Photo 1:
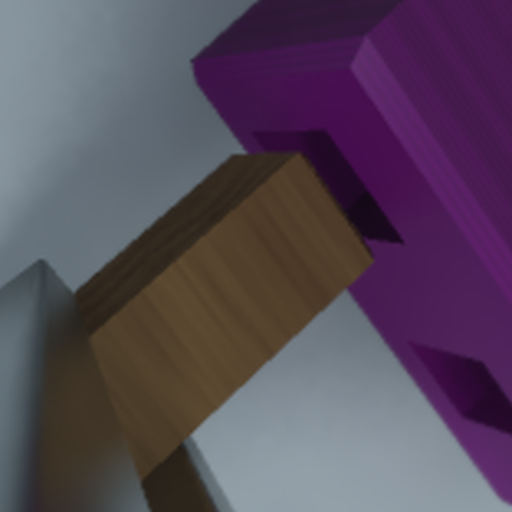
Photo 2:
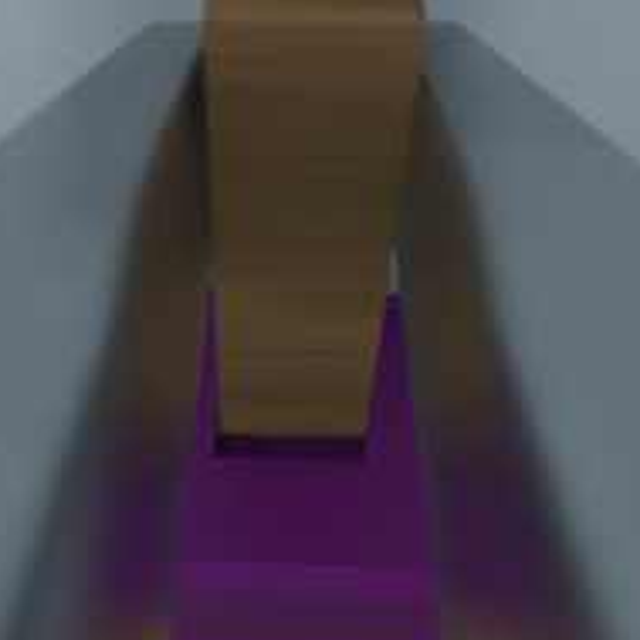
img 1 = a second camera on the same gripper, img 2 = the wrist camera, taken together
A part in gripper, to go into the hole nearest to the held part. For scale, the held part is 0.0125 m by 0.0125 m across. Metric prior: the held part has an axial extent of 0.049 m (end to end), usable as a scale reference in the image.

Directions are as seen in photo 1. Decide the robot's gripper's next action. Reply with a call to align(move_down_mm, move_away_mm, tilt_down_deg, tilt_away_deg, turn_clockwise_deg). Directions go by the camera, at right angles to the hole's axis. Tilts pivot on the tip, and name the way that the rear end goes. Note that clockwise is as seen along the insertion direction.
align(0.2, -0.3, 2, 1, 2)
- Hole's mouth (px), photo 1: [324, 185]
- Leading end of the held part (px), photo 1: [305, 200]
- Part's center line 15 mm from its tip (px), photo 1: [190, 304]
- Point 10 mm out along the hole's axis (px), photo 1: [251, 256]
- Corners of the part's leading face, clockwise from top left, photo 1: [245, 155], [304, 153], [371, 250], [306, 242]
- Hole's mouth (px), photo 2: [292, 391]
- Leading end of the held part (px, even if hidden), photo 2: [292, 375]
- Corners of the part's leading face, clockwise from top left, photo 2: [234, 322], [352, 324], [355, 432], [229, 430]
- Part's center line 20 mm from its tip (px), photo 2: [299, 241]
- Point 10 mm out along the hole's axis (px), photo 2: [291, 332]
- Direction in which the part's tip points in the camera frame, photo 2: [-0.03, 0.68, 0.73]
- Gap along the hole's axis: 2 mm
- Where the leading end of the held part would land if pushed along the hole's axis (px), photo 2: [293, 388]
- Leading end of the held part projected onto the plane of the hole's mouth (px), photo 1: [322, 184]
